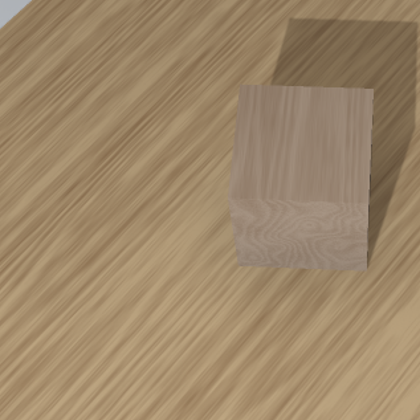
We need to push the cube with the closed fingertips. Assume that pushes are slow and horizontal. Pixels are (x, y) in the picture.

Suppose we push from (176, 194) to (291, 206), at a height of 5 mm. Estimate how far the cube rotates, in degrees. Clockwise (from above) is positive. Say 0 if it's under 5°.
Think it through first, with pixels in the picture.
In the picture, it goes mostly right.
The center of mass is at (304, 179). Projected to the push's height, it's at (306, 207).
The push's line passes through the center of mass.
Pushing right, through the center of mass, slides it with almost no turn.
Answer: 0
